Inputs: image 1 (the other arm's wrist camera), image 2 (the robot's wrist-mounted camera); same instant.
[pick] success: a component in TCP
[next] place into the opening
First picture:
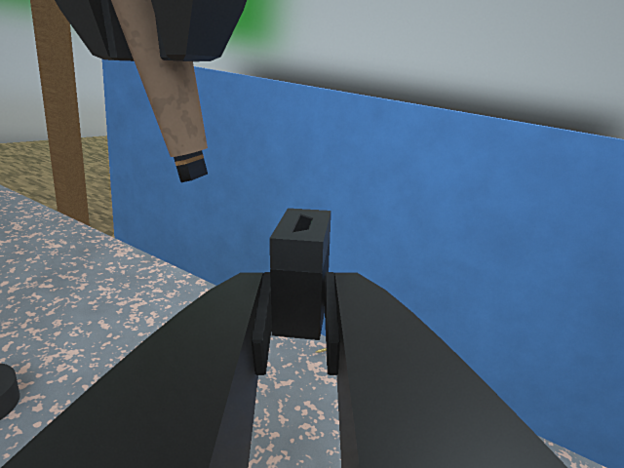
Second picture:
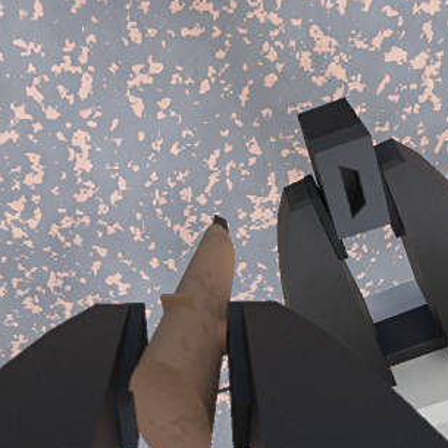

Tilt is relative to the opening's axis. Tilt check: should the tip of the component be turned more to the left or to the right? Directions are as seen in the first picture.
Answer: left
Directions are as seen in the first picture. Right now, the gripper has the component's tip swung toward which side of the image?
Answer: Right
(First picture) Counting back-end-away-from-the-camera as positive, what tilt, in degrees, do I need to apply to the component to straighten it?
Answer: -4.3 degrees
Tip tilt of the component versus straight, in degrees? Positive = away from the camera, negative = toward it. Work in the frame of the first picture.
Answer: -4.3°
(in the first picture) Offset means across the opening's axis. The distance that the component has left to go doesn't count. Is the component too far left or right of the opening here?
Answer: left
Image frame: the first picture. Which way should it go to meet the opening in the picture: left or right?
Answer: Right
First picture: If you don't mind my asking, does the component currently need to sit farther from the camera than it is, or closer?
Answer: closer
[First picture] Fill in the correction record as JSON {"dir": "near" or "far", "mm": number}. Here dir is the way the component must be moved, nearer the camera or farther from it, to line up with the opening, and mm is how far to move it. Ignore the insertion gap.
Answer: {"dir": "near", "mm": 12.3}
